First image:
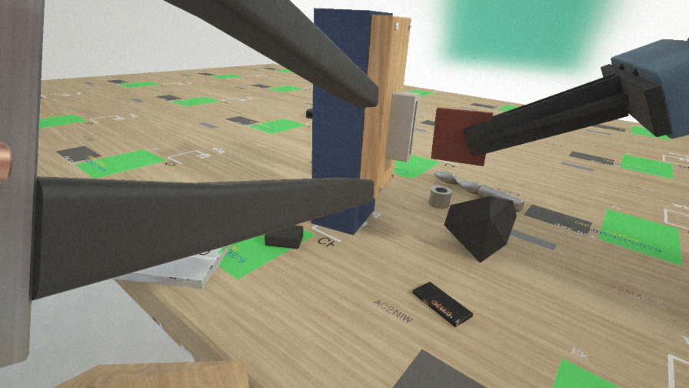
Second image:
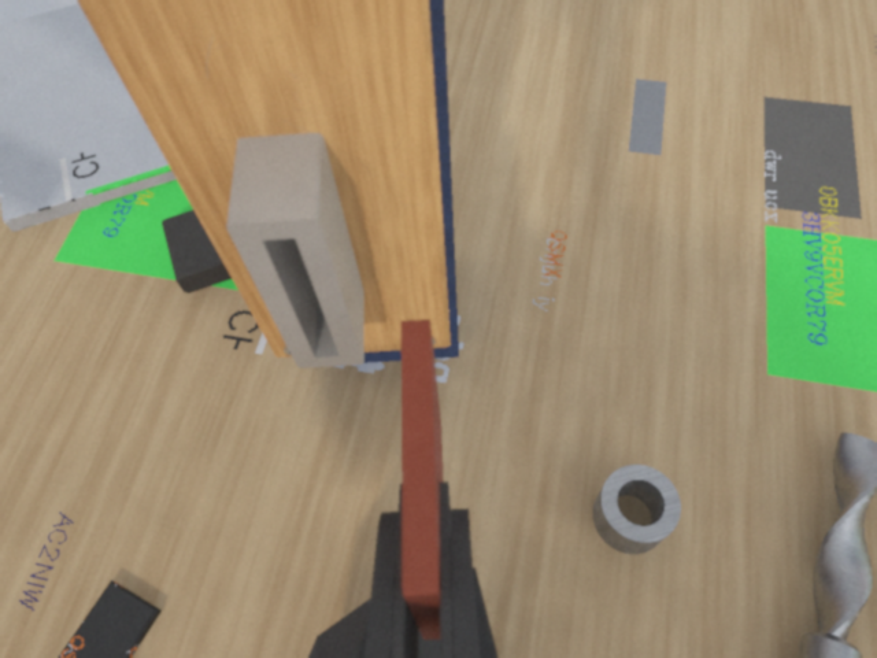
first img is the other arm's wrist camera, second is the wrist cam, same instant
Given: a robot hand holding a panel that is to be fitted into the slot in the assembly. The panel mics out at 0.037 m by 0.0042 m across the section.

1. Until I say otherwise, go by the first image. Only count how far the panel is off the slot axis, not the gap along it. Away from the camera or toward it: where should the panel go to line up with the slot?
Toward it

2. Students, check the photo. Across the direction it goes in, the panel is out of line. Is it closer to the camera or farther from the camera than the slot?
Farther

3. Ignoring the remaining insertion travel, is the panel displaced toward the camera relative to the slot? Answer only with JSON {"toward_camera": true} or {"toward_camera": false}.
{"toward_camera": false}

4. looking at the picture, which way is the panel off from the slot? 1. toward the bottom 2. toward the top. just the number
1

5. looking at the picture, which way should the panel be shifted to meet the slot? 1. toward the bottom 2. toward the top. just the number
2

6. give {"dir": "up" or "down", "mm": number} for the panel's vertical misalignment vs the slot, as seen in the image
{"dir": "down", "mm": 1.1}

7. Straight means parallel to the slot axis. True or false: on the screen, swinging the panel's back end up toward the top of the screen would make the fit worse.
True

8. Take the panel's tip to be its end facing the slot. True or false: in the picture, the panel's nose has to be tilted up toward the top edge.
True

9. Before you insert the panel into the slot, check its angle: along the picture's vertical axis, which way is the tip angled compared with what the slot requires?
Down
